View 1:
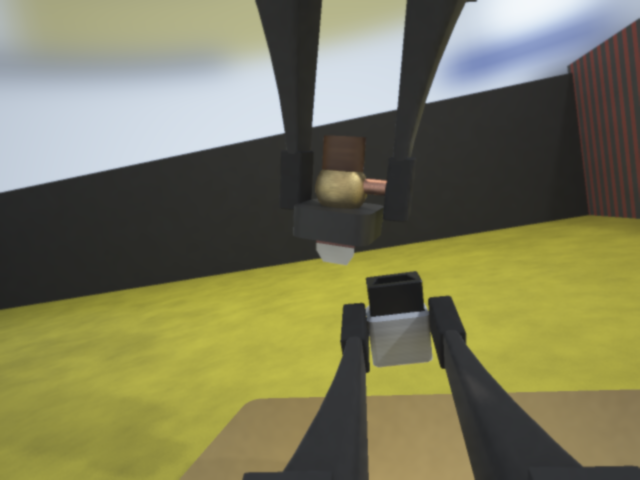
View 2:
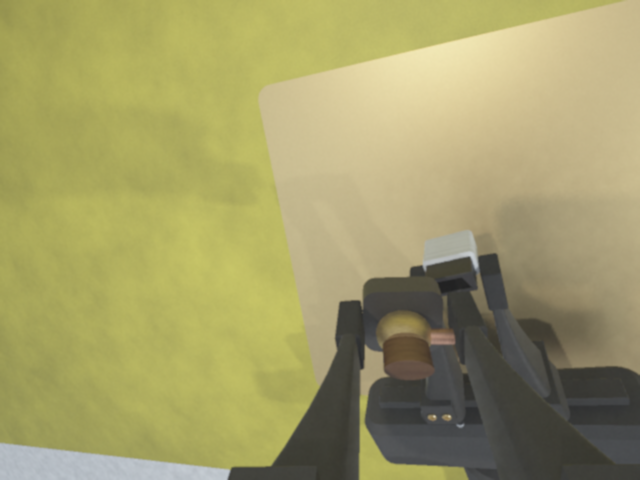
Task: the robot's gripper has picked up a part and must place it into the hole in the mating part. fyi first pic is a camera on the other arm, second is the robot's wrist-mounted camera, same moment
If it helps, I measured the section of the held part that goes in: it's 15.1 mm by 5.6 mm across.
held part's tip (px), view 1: (336, 262)
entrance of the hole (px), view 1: (392, 278)
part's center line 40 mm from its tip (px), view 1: (343, 157)
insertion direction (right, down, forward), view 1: [0.15, 0.94, 0.29]
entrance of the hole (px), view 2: (451, 285)
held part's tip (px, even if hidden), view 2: (398, 292)
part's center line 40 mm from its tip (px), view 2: (406, 354)
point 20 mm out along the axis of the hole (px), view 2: (451, 317)
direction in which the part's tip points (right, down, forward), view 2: [0.11, -0.40, 0.91]
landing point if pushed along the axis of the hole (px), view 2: (399, 282)
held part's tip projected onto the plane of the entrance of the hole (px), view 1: (338, 278)

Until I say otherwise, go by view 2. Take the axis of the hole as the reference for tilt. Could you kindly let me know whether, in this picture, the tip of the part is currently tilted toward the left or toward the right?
The tip is tilted toward the left.

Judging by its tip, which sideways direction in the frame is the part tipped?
Left

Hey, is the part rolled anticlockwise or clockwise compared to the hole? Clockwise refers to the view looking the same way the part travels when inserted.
clockwise

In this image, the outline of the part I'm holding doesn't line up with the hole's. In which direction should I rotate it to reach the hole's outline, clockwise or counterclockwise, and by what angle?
Counterclockwise, 20°.

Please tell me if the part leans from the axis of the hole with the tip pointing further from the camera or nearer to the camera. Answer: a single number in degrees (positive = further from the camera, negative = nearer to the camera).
+7

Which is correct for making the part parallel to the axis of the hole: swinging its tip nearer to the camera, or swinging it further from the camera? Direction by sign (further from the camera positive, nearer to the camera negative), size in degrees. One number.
-7

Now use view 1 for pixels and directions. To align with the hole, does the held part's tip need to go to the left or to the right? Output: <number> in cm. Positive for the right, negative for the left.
+2.05

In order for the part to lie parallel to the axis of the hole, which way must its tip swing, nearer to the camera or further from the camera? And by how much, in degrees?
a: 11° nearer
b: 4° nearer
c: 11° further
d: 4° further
d

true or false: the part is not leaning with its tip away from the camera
true
